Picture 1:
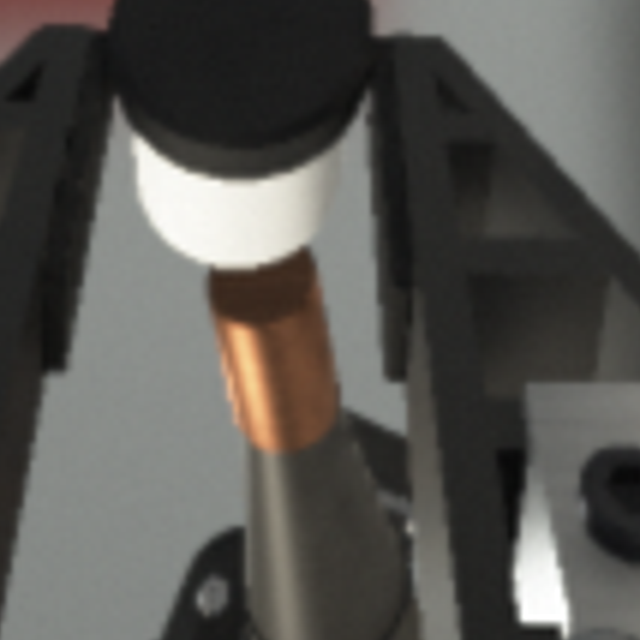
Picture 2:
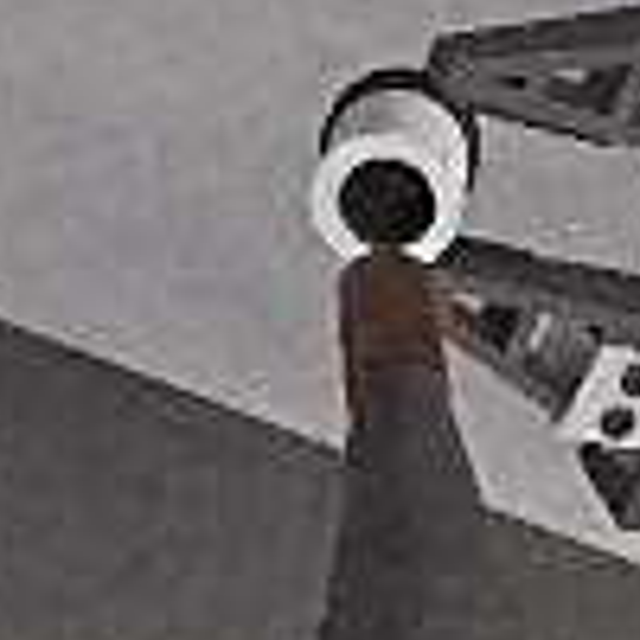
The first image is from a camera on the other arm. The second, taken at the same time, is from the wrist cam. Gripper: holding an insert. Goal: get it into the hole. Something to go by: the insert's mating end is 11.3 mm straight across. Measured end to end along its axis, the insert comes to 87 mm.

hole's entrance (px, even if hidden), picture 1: x=239, y=163
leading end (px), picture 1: x=261, y=276
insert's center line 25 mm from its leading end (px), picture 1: x=294, y=433
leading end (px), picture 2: x=385, y=284
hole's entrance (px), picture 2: x=386, y=204
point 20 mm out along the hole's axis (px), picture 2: x=369, y=268
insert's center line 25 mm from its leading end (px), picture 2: x=402, y=434
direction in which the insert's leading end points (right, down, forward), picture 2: [-0.17, -0.64, 0.75]
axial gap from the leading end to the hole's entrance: 17.5 mm
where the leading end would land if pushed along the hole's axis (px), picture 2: x=398, y=227
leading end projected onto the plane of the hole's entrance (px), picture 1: x=264, y=190

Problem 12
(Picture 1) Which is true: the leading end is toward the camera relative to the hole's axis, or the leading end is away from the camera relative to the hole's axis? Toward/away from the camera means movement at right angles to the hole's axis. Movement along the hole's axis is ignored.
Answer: toward

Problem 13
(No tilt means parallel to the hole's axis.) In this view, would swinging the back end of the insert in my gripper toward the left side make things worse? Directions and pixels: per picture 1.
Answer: No

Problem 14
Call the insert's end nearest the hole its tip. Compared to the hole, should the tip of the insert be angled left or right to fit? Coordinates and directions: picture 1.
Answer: Right.

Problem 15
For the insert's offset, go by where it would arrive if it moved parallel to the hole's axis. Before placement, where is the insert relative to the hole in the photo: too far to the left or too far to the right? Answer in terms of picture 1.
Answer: It's too far to the right.

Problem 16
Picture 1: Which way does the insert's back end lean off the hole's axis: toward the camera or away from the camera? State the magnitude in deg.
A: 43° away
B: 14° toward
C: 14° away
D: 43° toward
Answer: B
